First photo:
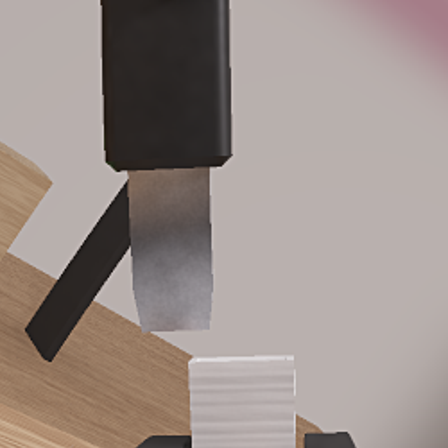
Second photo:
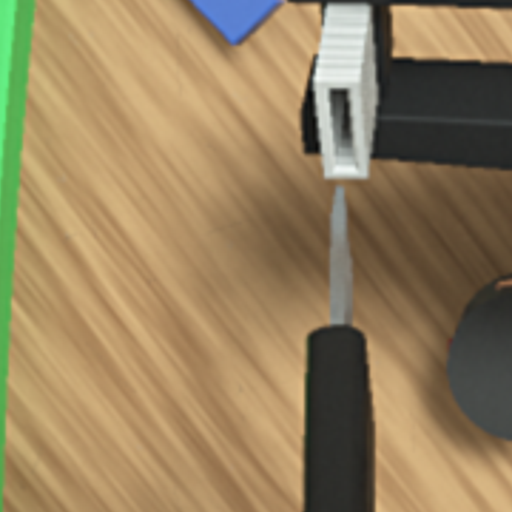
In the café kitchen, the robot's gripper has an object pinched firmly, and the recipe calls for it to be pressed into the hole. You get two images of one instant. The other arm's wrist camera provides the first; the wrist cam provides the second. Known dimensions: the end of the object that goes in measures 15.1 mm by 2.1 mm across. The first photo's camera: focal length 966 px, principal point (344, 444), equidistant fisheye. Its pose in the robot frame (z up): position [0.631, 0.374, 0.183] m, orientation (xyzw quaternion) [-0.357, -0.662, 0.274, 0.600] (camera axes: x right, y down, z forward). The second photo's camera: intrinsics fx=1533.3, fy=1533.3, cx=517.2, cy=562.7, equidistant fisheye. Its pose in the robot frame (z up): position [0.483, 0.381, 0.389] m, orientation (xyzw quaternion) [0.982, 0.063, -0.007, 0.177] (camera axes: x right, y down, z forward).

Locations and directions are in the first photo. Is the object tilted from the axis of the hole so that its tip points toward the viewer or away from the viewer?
away

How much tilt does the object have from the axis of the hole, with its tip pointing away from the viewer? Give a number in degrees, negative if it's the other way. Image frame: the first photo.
4

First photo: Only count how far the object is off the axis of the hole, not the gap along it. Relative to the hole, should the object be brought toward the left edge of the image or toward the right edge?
It should be brought toward the right edge.
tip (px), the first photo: (175, 330)
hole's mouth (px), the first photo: (241, 358)
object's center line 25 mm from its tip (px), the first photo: (169, 197)
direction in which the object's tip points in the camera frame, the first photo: [0.01, 0.95, 0.30]
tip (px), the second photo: (343, 216)
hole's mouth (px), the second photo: (341, 131)
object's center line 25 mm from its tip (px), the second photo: (341, 340)
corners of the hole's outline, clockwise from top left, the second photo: (327, 90), (347, 90), (354, 169), (335, 169)
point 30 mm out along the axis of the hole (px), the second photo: (321, 278)
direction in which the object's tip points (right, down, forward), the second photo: [-0.06, -0.85, 0.53]
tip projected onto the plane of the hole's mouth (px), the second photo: (346, 190)
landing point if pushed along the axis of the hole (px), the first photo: (176, 360)

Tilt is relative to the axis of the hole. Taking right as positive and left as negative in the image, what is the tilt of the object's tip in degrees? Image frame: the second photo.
-4°
